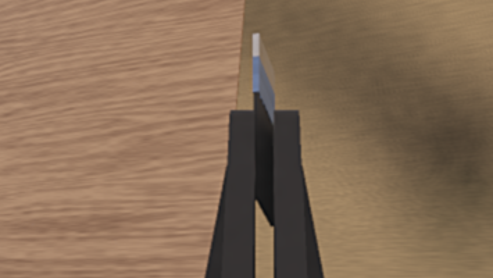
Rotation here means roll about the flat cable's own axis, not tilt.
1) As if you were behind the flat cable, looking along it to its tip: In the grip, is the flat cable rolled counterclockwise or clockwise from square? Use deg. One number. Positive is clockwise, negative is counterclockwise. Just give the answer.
-13.5
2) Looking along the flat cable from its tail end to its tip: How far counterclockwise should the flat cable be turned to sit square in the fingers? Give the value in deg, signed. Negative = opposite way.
-13.5
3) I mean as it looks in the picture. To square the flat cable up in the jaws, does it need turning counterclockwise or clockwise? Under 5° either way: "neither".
clockwise
